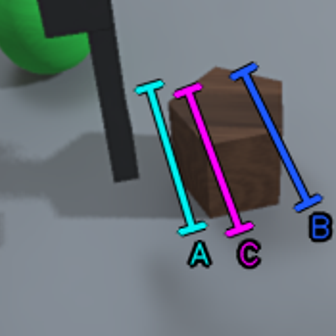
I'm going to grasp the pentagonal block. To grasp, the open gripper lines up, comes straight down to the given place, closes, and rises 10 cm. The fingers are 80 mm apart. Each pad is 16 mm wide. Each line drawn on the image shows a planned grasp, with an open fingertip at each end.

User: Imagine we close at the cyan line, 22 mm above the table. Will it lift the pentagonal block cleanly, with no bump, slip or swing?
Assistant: No
